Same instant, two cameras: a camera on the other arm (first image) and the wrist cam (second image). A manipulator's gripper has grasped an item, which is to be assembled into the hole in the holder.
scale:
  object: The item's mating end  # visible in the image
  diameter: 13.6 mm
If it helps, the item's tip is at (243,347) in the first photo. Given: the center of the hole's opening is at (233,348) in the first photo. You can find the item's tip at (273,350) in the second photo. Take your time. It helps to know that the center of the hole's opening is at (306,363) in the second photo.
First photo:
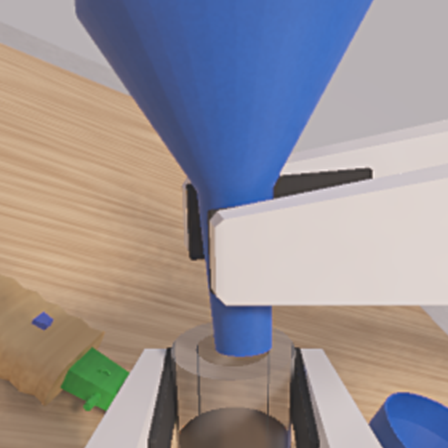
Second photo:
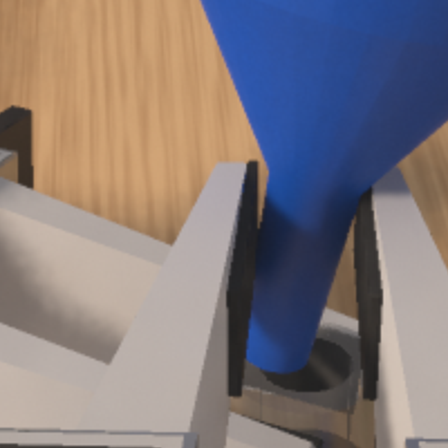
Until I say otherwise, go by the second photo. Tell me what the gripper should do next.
Tilt the item's tail end 11° to the left, pivoting on its tip. Shift the item 5.1 mm to the right and 0.6 mm away from the viewer. Then guide it straight in.
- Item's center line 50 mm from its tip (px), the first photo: (228,69)
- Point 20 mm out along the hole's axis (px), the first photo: (232,253)
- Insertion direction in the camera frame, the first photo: [0.01, 0.88, 0.47]
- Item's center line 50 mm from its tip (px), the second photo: (348,47)
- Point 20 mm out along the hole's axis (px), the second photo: (309,250)
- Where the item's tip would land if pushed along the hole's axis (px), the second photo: (273,365)
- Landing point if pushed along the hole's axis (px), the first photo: (243,359)
